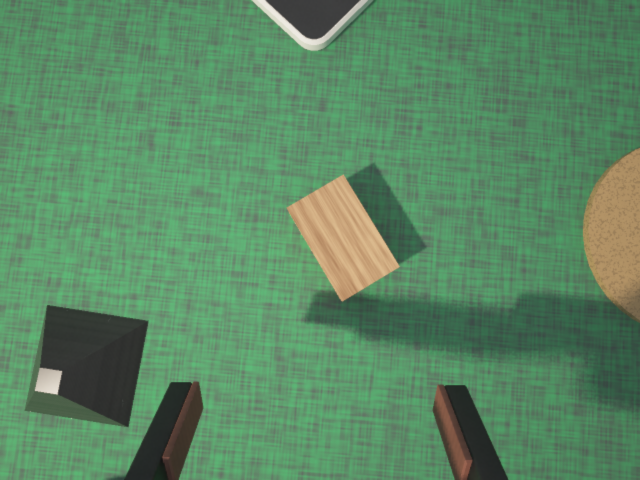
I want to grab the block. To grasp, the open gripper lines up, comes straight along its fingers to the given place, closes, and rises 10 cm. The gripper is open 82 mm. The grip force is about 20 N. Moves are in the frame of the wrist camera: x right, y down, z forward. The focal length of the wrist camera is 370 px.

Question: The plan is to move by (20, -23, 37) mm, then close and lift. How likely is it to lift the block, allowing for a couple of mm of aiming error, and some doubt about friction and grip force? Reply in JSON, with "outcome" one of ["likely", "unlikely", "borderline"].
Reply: {"outcome": "unlikely"}

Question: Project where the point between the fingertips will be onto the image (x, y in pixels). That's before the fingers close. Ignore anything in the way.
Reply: (362, 310)

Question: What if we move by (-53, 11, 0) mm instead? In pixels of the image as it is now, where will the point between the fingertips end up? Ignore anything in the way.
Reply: (167, 426)

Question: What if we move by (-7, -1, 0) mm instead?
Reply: (297, 393)

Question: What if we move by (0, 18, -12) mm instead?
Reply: (318, 468)

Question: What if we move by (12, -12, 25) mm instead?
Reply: (347, 342)

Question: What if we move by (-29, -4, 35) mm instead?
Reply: (253, 353)

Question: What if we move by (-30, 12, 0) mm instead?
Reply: (234, 429)
